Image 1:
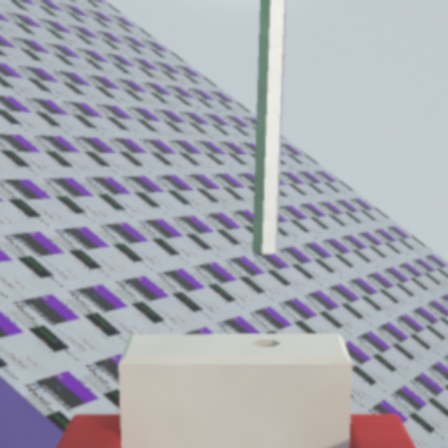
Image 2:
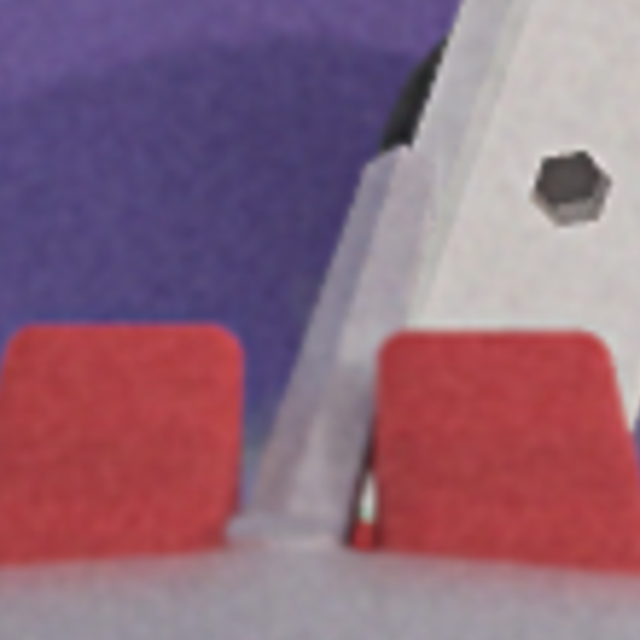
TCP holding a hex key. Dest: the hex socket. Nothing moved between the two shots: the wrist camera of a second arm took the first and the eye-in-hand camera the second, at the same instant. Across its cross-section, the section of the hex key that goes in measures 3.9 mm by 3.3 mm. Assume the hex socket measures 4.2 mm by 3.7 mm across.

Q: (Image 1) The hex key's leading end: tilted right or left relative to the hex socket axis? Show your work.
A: Leading end at (264, 253)
30 mm back along its center line: (272, 36)
If it were straight, that would be at (266, 35)
The difference has a component of 6.0 px right
At about 7.28 px/mm, that's 6.0 / 7.28 = 0.8 mm
Its tail end leans asin(0.8 / 30) = 2° that way, so its leading end points left
Answer: left
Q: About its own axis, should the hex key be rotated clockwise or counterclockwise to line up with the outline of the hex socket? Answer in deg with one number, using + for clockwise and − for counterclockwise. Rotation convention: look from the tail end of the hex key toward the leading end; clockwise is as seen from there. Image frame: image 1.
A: 18
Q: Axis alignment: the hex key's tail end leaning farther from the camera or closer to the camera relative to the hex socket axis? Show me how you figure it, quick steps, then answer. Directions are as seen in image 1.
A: If it were straight, the hex key would be seen about 79° from end-on
It's seen about 84° from end-on
Its tail end leans 84 - 79 = 5° farther from the camera, so its leading end points closer to the camera
Answer: farther
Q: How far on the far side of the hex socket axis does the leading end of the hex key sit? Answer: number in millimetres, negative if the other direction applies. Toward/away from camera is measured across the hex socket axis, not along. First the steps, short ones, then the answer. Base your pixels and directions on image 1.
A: Image 1: leading end at (264, 253), hex socket at (265, 343)
Image 2: leading end at (402, 183), hex socket at (571, 189)
Let g be the gap along the axis, d the offset away from image 1's camera, and s the offset to the right in image 1
s ≈ -0.3 mm
In image 1 it looks 13.0 mm out along the axis: 0.96 g + 0.27 d = 13.0
In image 2 it looks -7.7 mm across the axis (right is positive): -0.82 d + 0.57 s = -7.7
Solving: g = 11.0 mm, d = 9.2 mm
Answer: 9.2
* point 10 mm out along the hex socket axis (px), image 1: (266, 272)
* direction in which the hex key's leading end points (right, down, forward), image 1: [-0.02, 0.97, 0.23]
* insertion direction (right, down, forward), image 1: [0.01, 0.95, 0.31]
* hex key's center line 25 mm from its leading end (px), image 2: (370, 289)
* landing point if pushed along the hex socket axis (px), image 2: (397, 132)
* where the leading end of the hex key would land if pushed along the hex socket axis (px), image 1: (264, 326)
